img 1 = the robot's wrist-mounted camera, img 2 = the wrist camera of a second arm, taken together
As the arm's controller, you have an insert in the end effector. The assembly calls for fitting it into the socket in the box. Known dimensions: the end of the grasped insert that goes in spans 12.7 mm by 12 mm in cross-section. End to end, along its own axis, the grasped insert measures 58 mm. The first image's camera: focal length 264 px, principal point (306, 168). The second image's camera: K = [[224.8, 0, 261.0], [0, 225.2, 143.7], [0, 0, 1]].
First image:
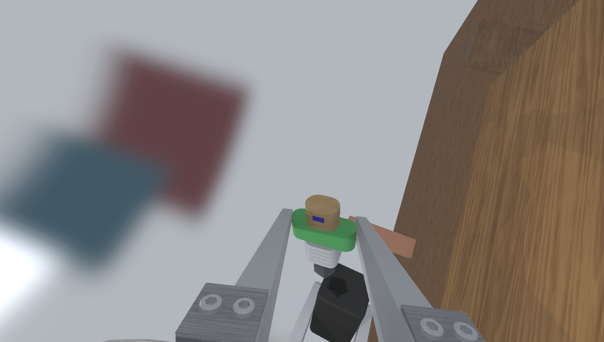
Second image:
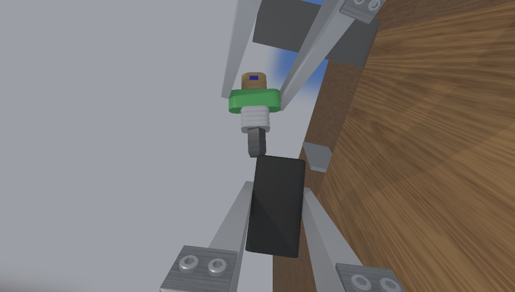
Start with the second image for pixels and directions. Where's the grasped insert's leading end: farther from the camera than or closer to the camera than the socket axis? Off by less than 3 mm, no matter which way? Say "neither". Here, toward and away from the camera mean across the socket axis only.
Farther

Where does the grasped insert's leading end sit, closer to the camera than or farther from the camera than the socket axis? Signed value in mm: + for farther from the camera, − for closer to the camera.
5

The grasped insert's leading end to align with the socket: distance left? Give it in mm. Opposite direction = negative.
-11

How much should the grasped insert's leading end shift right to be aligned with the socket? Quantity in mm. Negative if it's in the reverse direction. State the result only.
11

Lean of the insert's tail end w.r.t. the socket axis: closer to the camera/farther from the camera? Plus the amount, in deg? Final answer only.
Farther, 1.2°

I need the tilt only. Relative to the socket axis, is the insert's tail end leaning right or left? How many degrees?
Left, 9.3°
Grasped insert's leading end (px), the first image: (324, 271)
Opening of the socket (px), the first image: (338, 285)
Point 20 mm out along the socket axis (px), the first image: (343, 268)
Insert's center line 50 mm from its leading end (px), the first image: (322, 215)
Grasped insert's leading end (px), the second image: (256, 156)
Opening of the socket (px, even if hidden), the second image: (272, 158)
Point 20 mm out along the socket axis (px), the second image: (276, 128)
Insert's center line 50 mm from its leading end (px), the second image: (254, 87)
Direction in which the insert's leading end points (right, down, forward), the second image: [0.04, 0.97, -0.22]
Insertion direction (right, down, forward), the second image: [-0.12, 0.97, -0.20]
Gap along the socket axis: 1 mm
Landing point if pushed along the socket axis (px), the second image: (256, 157)
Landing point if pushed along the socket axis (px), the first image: (324, 271)
